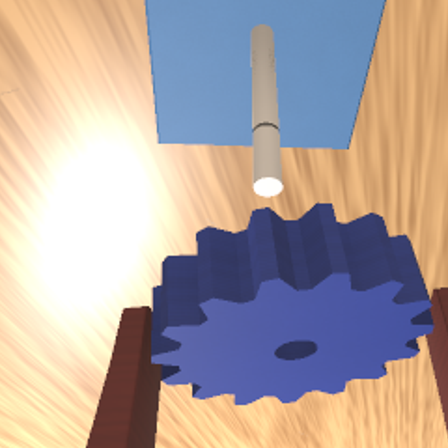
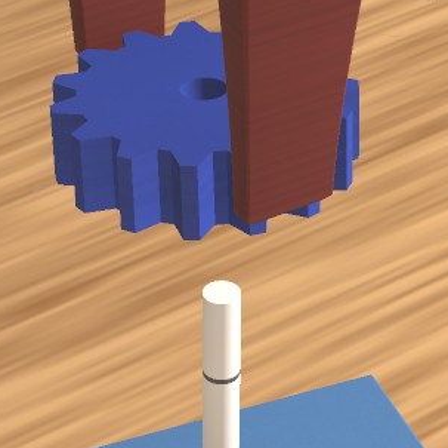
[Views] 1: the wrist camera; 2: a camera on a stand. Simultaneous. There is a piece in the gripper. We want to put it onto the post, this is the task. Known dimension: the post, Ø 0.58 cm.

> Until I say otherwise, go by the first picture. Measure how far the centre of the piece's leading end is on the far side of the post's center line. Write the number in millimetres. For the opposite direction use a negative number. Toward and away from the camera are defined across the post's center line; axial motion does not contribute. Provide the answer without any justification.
-1.3
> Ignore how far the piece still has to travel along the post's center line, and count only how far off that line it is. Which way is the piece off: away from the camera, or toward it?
toward
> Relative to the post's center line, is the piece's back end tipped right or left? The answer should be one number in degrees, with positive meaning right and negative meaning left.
+5
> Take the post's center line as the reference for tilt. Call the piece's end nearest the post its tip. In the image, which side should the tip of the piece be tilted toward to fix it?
Right
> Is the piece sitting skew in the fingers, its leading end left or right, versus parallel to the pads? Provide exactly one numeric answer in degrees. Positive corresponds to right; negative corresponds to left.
-5
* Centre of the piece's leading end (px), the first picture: (286, 285)
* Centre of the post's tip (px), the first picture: (268, 187)
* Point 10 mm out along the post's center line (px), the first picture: (269, 228)
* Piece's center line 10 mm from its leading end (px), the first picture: (294, 340)
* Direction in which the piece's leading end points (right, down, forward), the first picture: [-0.13, -0.74, 0.66]
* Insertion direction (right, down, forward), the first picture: [-0.04, -0.74, 0.68]
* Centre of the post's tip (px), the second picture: (221, 292)
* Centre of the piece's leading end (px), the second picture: (206, 159)
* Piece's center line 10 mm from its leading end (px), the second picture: (204, 98)
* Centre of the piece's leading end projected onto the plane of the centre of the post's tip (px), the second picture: (206, 286)
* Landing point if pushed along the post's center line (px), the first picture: (280, 182)
